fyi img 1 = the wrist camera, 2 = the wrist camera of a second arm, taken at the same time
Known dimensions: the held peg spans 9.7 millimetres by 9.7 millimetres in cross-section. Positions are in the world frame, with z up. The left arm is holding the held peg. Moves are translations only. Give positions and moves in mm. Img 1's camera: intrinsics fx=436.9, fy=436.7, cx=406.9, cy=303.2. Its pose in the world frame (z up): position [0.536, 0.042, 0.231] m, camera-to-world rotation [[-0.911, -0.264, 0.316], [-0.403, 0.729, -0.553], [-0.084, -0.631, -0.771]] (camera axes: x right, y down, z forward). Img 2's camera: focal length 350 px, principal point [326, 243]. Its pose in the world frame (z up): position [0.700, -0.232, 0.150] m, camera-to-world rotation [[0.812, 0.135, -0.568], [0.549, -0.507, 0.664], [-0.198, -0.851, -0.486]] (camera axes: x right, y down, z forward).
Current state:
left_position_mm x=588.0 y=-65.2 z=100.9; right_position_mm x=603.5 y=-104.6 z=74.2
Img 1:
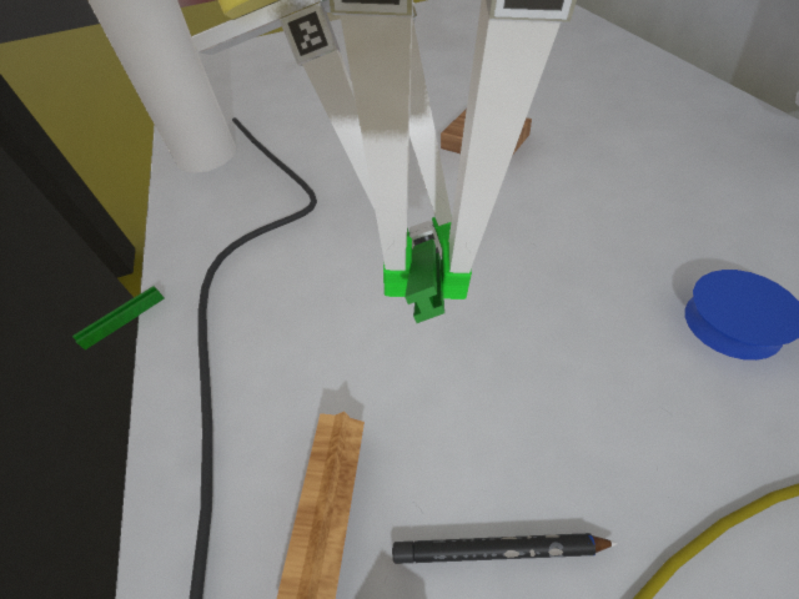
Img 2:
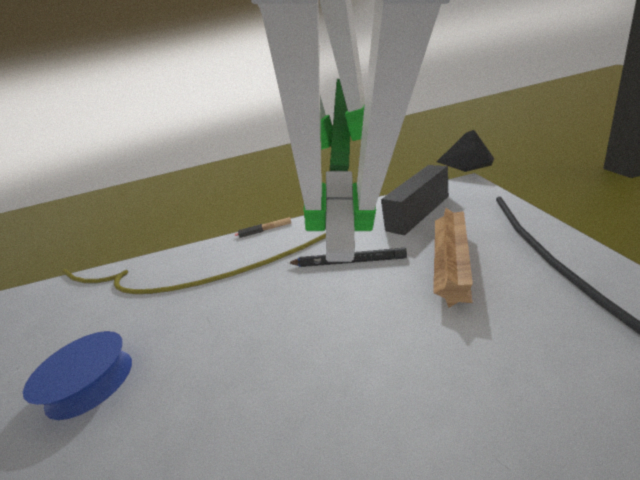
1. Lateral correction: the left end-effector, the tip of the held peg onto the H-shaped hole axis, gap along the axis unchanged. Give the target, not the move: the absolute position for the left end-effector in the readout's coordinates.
x=588.4 y=-65.9 z=102.1
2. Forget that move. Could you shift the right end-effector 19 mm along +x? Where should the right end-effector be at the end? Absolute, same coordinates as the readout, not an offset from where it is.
x=622.5 y=-104.6 z=74.2
